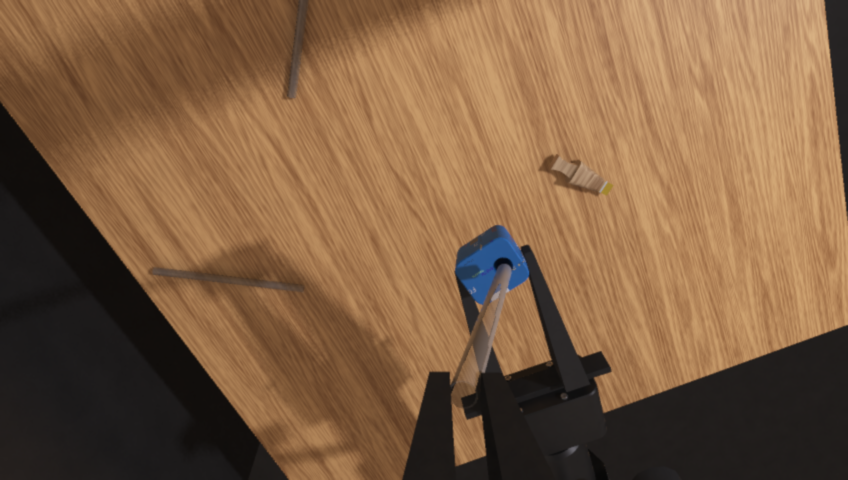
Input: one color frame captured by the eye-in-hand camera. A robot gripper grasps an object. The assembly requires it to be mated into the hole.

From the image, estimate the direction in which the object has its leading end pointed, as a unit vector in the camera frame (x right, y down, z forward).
[0.22, -0.16, 0.96]
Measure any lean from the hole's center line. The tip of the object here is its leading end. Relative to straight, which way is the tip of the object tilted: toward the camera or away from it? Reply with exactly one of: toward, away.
away
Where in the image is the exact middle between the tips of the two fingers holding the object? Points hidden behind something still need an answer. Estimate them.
(464, 384)
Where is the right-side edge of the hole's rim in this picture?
(513, 265)
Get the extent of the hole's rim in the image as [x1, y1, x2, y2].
[493, 257, 513, 276]
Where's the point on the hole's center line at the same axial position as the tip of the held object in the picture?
(504, 273)
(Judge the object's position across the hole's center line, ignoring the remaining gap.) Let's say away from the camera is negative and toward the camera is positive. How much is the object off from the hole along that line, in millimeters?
+1.4 mm
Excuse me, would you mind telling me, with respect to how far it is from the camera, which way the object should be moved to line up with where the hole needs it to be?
Farther from the camera
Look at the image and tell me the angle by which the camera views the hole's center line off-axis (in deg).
17.8°
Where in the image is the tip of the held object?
(504, 271)
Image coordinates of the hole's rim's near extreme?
(501, 257)
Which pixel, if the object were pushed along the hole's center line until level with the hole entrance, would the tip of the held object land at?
(503, 264)
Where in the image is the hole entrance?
(503, 266)
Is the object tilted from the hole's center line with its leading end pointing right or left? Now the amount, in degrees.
Right, 6.2°
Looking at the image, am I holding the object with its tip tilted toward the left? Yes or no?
No
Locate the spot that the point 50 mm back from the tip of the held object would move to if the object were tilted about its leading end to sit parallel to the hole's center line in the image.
(510, 304)
